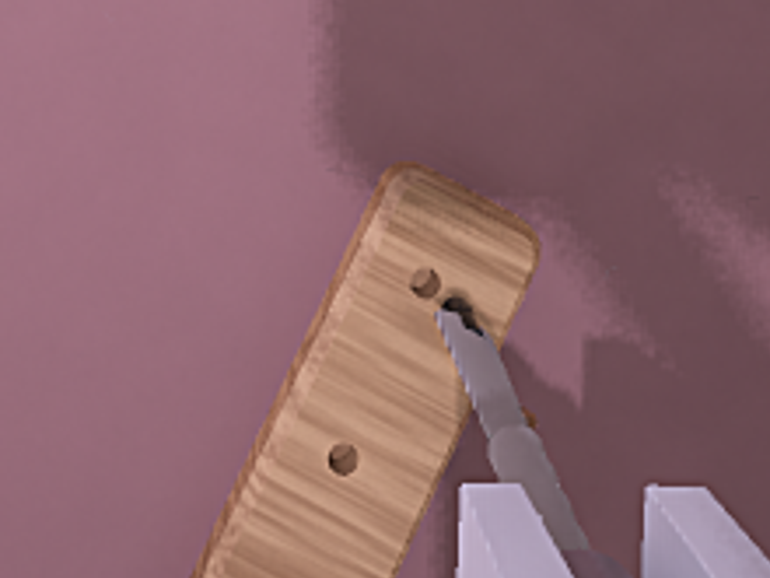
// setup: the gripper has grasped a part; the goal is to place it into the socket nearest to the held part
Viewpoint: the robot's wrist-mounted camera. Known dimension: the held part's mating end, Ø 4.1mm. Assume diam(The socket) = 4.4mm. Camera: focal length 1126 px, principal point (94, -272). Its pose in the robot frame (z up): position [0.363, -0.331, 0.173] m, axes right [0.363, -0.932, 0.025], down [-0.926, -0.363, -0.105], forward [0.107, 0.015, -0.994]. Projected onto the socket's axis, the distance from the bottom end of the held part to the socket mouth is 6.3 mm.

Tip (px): (455, 310)
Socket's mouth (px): (425, 283)
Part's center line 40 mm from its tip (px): (548, 527)
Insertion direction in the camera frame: [-0.02, 0.11, 0.99]
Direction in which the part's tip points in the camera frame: [0.09, -0.04, 1.00]
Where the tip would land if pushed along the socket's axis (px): (440, 292)
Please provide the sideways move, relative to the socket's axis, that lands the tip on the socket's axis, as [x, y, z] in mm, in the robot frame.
[0.4, 2.4, 0.0]
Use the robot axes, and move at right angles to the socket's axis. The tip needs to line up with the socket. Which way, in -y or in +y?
+y
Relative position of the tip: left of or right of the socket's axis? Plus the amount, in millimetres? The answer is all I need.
Right, 2 mm
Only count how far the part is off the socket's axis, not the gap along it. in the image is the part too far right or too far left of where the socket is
too far right
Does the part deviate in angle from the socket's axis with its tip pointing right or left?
Right
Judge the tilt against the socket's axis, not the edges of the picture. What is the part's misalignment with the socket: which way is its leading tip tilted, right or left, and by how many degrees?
Right, 6 degrees
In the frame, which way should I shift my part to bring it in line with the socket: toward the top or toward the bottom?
top
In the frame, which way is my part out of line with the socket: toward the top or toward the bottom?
bottom
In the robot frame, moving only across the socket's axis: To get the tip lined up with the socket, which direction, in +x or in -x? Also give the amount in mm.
0 mm
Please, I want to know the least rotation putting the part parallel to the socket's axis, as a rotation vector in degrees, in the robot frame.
[3, 10, 0]
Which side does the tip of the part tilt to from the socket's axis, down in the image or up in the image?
Up
